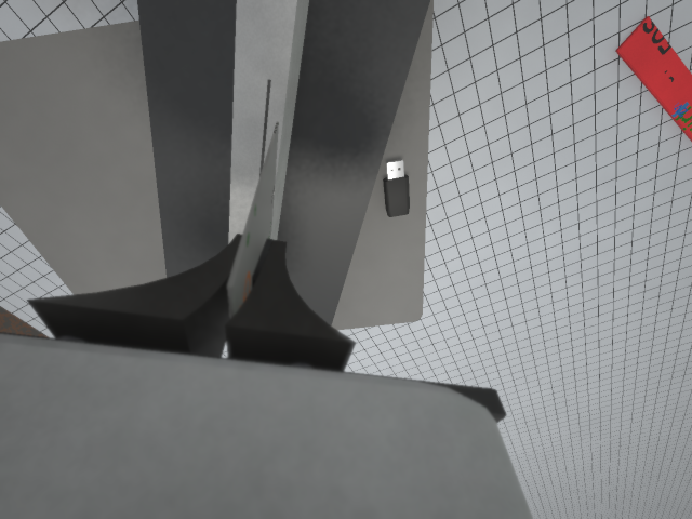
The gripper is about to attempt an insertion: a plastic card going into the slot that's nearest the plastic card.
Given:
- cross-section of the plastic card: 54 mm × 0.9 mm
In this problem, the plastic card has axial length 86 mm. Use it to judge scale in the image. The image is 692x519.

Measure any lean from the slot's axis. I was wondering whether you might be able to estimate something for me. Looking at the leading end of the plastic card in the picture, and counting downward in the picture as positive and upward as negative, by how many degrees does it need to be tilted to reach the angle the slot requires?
+11°

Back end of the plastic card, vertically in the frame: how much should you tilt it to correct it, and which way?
11°, up

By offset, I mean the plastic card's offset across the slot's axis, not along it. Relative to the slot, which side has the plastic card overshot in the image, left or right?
Right

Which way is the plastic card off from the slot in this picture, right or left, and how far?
Right, 5.5 mm

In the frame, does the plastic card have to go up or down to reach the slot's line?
It has to go up in the frame.

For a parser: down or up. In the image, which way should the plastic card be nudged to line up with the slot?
up

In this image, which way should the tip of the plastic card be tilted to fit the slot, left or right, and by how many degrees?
Right, 3 degrees

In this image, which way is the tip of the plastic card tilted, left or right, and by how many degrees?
Left, 3 degrees

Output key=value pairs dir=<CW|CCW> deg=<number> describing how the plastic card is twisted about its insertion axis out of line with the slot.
dir=CCW deg=2

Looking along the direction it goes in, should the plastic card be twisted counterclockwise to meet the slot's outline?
No.
